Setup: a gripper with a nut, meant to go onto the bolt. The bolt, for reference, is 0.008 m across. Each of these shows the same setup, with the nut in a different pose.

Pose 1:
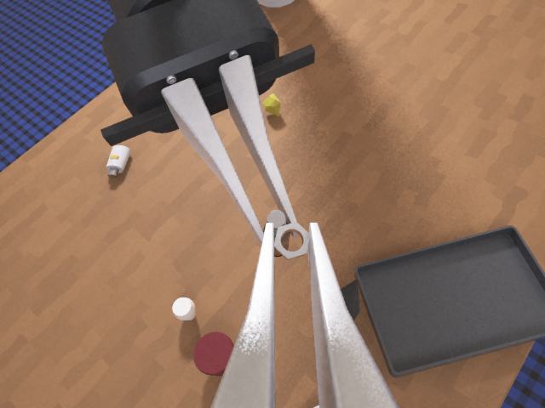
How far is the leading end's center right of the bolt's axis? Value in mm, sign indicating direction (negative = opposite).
6
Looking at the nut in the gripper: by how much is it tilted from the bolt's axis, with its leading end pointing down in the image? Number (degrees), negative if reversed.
-1.9
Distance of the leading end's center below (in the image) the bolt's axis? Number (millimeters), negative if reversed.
11
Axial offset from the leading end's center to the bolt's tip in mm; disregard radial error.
Unclear when looking along the axis: roughly 0 to 12 mm. A look from the side would settle it.

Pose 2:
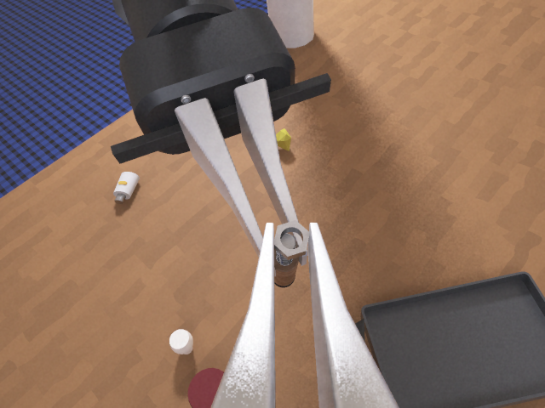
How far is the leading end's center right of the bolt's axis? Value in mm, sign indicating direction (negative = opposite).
2
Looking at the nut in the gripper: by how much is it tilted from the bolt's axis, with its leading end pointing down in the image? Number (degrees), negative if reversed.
0.0
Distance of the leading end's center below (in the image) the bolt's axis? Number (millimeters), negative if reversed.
0
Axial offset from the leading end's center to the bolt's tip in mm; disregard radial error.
Unclear when looking along the axis: roughly 0 to 6 mm. A look from the side would settle it.

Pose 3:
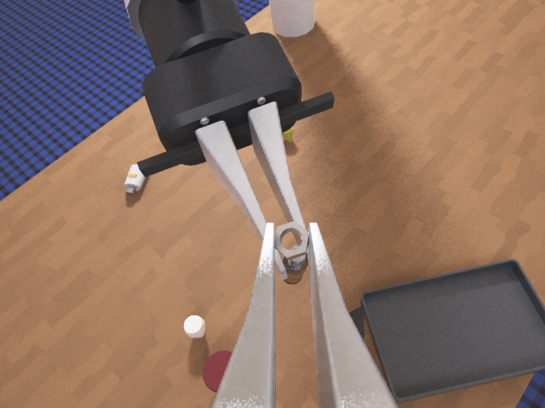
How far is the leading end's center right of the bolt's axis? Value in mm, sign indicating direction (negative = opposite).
-3
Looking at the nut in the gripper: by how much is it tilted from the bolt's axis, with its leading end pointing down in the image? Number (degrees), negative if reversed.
0.3
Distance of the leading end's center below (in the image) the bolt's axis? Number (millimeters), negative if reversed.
0
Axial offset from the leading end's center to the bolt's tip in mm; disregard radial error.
Unclear when looking along the axis: roughly 15 to 36 mm. A look from the side would settle it.

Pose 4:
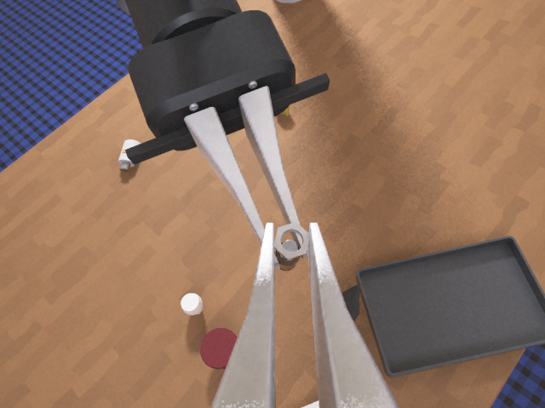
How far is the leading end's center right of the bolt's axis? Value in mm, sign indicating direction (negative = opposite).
0
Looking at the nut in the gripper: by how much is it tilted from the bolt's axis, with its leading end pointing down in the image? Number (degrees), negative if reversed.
0.0
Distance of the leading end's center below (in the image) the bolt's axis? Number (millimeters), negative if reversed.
0
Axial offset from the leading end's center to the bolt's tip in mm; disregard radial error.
Unclear when looking along the axis: roughly 11 to 31 mm. A look from the side would settle it.
